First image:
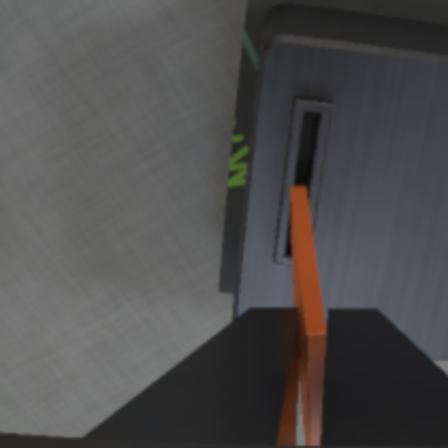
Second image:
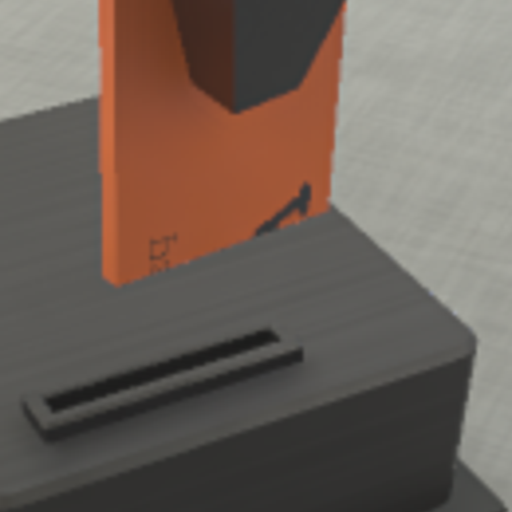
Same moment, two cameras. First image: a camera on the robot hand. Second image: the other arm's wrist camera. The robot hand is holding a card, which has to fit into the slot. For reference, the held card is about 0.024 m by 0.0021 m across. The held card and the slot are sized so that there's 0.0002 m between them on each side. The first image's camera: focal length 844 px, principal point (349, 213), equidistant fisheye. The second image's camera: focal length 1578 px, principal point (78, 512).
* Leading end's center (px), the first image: (299, 261)
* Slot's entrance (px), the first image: (301, 188)
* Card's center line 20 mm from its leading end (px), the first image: (309, 350)
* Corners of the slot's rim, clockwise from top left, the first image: (303, 112), (320, 114), (299, 258), (284, 256)
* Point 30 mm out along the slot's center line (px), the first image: (303, 297)
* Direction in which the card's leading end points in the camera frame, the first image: [-0.11, -0.50, 0.86]
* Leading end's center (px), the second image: (219, 244)
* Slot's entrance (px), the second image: (164, 367)
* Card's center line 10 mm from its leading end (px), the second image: (222, 143)
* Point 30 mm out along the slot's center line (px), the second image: (167, 78)
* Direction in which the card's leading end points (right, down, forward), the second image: [0.02, 0.78, 0.63]
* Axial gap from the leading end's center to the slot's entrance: 12 mm
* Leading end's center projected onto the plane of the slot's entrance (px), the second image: (215, 348)
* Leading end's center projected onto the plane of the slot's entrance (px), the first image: (299, 221)
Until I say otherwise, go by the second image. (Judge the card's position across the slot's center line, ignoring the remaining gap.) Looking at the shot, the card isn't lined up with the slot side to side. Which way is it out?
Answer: Right
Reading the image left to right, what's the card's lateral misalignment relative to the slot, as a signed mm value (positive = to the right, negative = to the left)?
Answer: +5 mm
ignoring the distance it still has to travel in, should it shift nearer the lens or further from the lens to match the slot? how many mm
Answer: nearer the lens, 3 mm
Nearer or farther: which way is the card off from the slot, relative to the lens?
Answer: Farther
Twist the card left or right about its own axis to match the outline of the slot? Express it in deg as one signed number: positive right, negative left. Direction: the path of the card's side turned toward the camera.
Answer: -8.0
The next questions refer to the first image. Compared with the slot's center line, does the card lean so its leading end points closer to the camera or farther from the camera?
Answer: Closer
